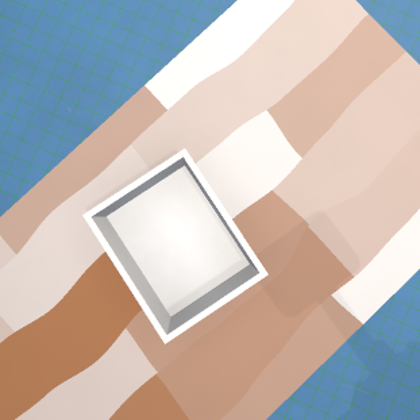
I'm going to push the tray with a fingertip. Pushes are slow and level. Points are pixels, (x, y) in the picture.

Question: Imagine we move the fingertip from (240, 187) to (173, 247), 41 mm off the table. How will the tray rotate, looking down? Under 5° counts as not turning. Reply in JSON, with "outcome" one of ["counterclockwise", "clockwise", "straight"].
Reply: {"outcome": "straight"}
